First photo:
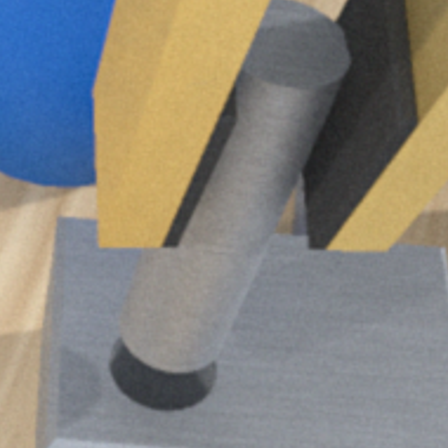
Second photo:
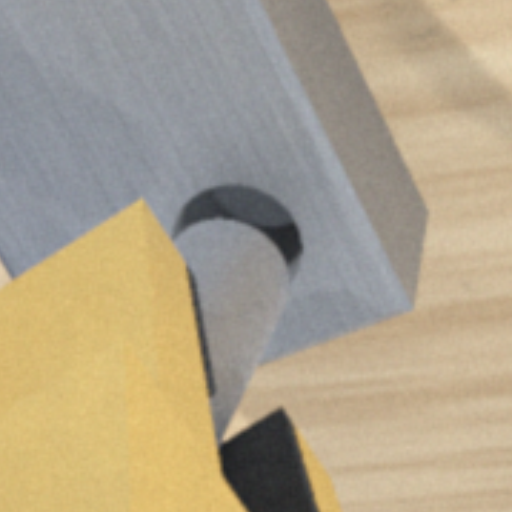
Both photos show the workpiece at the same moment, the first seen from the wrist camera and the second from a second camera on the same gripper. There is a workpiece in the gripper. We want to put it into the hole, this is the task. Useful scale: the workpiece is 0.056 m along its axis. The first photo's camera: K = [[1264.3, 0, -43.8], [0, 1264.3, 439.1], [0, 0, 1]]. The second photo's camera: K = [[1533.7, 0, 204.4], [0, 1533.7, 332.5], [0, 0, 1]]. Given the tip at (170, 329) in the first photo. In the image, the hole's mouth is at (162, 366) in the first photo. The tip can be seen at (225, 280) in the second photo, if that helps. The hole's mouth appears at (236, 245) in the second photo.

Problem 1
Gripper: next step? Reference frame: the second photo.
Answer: Swing the workpiece's tail end 4 degrees right and 2 degrees away from the camera, pivoting on its tip. Then slide it straight in.
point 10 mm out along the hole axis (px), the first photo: (173, 328)
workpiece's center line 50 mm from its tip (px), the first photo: (268, 80)
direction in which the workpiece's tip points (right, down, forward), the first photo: [-0.10, 0.55, 0.83]
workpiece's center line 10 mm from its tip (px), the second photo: (207, 312)
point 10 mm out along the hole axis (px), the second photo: (223, 279)
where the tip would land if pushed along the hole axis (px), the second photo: (238, 248)
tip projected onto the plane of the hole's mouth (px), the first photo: (160, 366)
